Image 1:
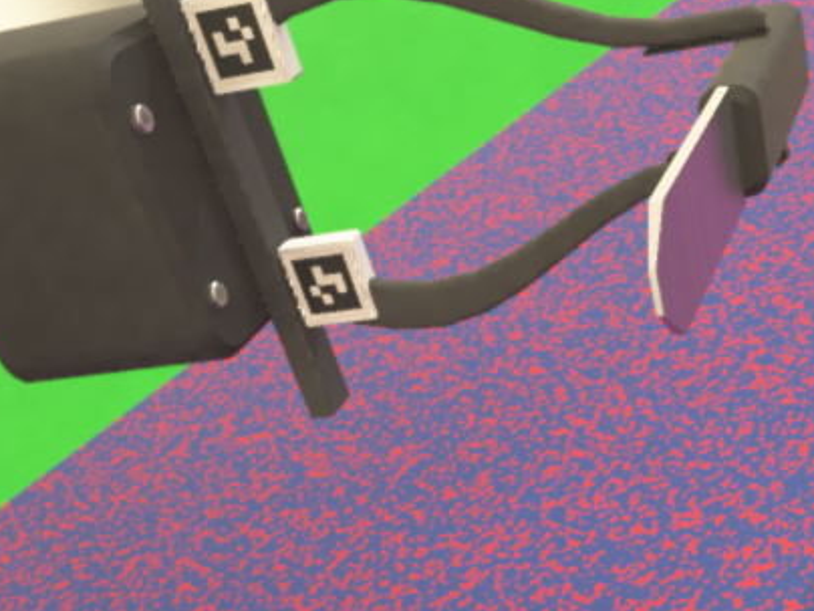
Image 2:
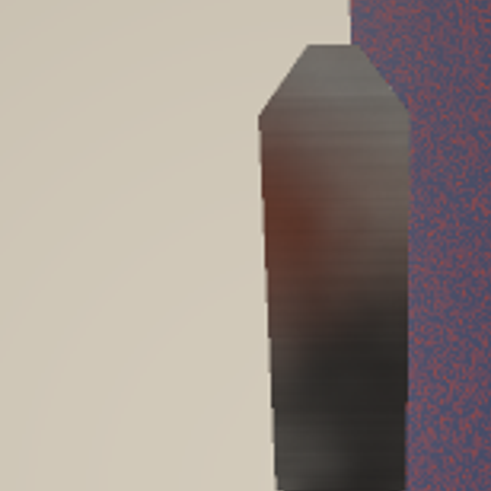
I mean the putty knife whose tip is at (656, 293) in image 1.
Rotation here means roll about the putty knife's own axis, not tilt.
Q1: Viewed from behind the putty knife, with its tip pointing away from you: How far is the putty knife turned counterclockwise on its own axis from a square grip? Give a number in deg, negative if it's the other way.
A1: 3
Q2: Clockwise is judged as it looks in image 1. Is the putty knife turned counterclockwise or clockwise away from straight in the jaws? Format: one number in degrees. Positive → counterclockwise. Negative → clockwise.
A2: -3
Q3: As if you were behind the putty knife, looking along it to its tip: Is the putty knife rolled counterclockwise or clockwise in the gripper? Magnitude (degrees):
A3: counterclockwise, 3 degrees
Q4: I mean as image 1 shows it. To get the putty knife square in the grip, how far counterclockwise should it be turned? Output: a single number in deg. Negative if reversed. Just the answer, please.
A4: 3
